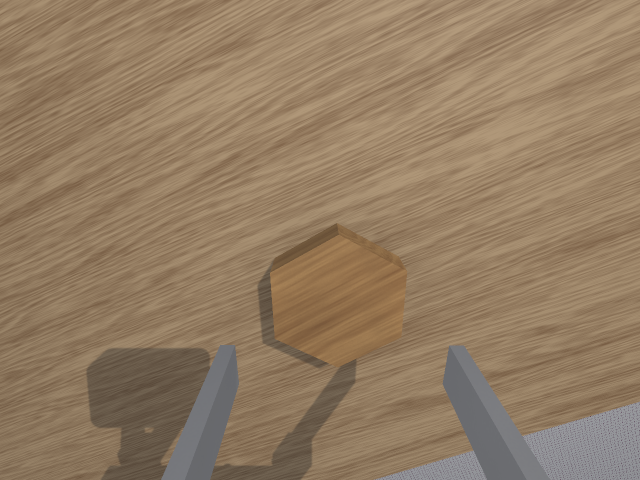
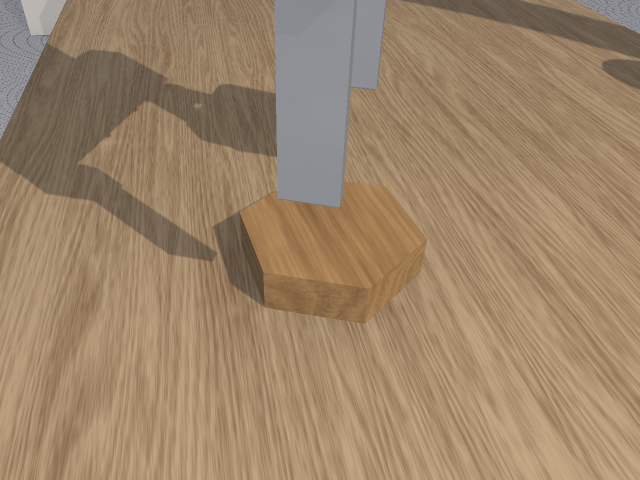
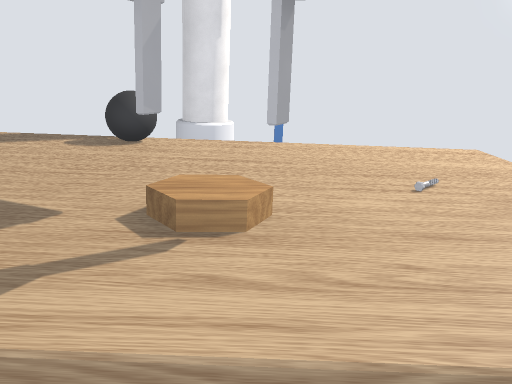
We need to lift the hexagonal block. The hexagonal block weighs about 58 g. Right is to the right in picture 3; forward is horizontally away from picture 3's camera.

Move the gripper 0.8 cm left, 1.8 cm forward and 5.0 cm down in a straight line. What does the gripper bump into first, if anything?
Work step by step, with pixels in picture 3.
Path of the gripper's tip: [209, 118] to [199, 186]
Height above the table: 6.5 cm to 1.5 cm
After 5.0 cm, a finger hits the hexagonal block at [265, 186].
Answer: The hexagonal block
